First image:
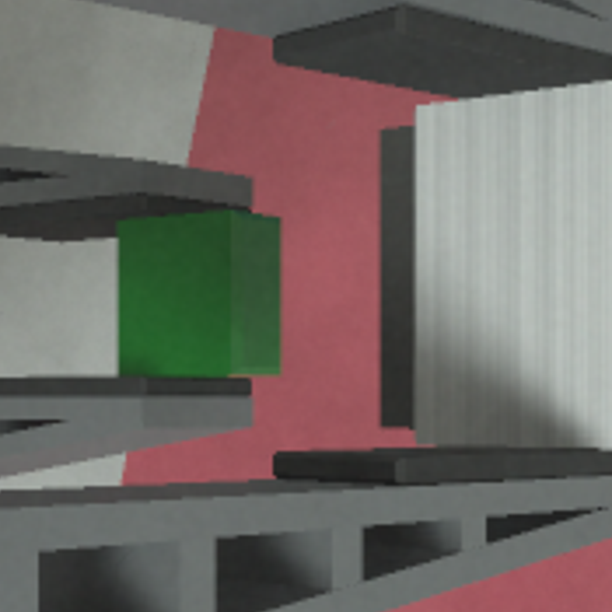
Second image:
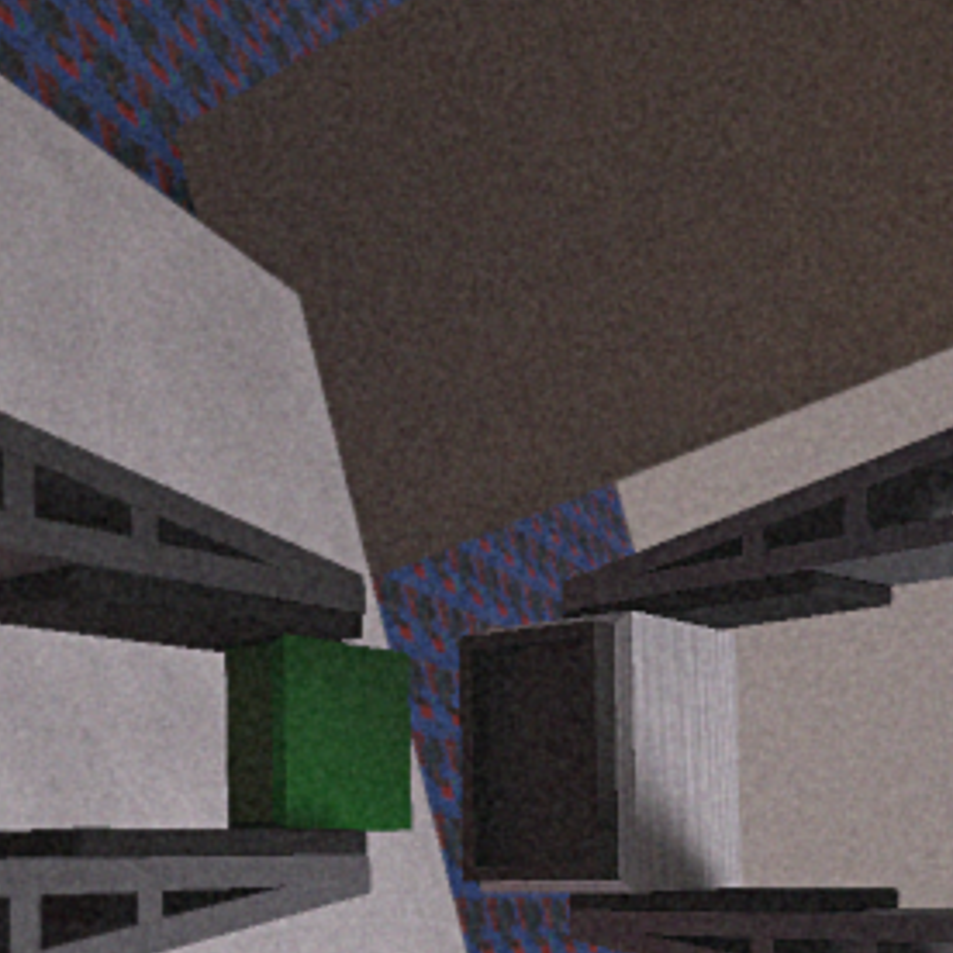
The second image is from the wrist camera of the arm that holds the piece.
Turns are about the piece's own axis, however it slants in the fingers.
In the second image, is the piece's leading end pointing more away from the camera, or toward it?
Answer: Away
